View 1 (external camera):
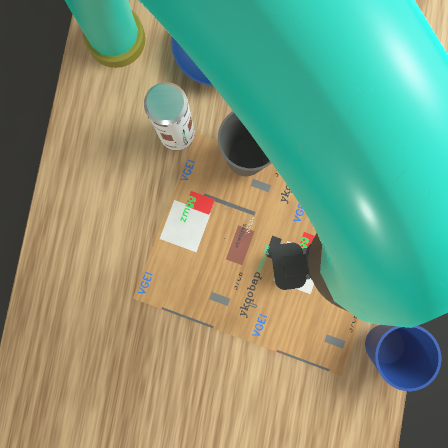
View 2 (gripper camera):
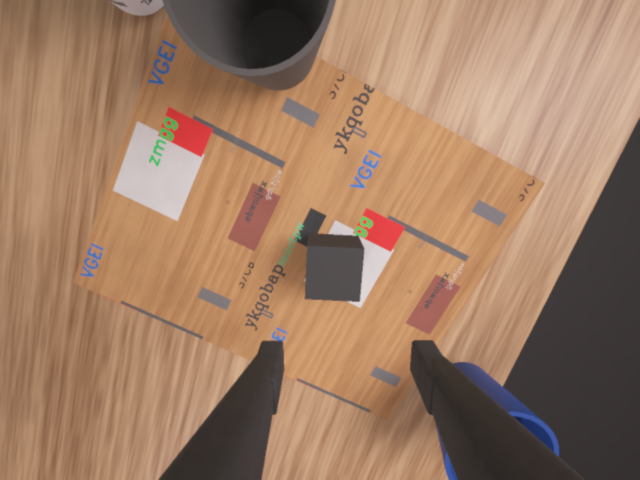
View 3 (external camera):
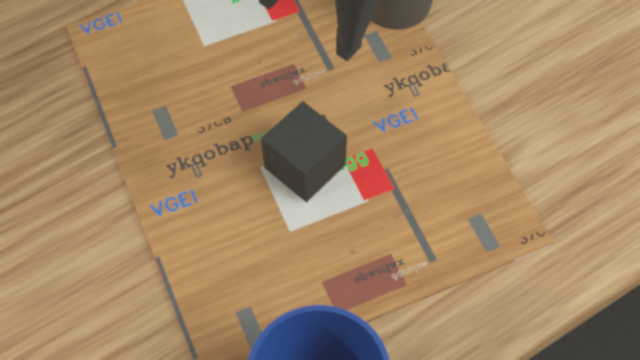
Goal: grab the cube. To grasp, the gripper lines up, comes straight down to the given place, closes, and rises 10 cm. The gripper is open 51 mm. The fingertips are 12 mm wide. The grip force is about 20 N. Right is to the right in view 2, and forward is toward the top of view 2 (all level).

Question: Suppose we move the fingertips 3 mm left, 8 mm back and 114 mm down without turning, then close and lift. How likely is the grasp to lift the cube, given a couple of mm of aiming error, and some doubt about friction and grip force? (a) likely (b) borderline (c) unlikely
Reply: c

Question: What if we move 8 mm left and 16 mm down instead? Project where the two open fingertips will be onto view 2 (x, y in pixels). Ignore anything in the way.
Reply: (269, 335) and (382, 334)

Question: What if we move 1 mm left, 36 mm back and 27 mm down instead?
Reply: (290, 387) and (390, 387)

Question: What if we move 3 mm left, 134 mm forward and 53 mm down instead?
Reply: (281, 31) and (391, 31)

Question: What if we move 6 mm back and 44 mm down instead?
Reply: (293, 318) and (388, 318)

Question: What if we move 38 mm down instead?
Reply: (292, 313) and (391, 313)

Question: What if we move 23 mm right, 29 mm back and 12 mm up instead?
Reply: (342, 439) and (473, 439)

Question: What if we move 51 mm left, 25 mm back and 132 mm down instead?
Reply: (239, 289) and (302, 288)
